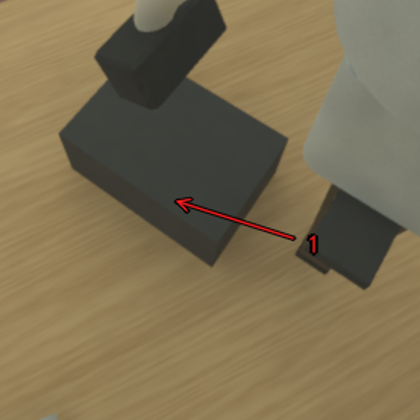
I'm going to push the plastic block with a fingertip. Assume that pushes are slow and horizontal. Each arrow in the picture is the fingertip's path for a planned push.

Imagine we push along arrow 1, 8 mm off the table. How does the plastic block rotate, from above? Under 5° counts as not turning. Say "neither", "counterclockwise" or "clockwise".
clockwise
